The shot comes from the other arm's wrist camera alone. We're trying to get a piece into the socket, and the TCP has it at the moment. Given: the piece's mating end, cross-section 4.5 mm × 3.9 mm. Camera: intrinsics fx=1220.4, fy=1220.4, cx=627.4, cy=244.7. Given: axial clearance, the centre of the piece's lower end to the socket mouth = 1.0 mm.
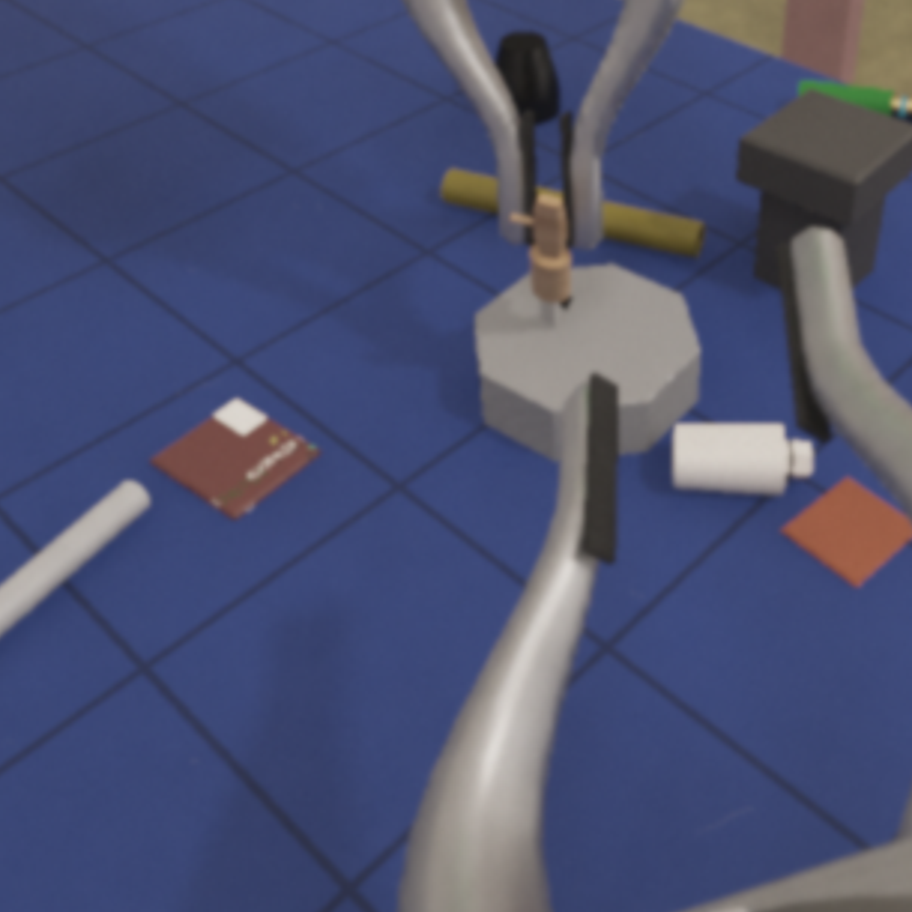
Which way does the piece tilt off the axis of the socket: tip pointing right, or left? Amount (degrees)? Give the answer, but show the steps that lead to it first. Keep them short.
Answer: Tip at [551, 319]
30 mm back along its center line: [550, 246]
If it were straight, that would be at [547, 208]
The difference has a component of 1.4 px right
At about 4.87 px/mm, that's 1.4 / 4.87 = 0.3 mm
Its top leans asin(0.3 / 30) = 1° that way, so its tip points left
Answer: Left, 1°

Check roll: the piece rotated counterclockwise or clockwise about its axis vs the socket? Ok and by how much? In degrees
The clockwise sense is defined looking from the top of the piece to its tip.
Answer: Hard to tell from this view: somewhere between 15° clockwise and 41° counterclockwise. I'd look again from closer, or from another side.

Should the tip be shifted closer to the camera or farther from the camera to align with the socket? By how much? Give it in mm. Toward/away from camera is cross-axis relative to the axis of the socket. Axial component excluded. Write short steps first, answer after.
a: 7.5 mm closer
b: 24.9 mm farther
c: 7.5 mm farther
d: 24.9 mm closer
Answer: Tip at [551, 319], socket at [563, 302]
Gap along the axis ≈ 1.0 mm
Pushed straight in, it lands at [551, 323]
Its miss has a component of 20.8 px closer to the camera
Scale that way ≈ 2.78 px/mm
Offset = 20.8 / 2.78 = 7.5 mm
Answer: c

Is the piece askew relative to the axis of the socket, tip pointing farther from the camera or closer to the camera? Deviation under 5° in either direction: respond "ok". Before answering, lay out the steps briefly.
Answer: If it were straight, the piece would be seen about 51° from end-on
It's seen about 30° from end-on
Its top leans 51 - 30 = 21° closer to the camera, so its tip points farther from the camera
Answer: Farther
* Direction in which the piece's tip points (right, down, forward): [-0.04, 0.55, 0.84]
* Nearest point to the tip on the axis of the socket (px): [563, 298]
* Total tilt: 21°
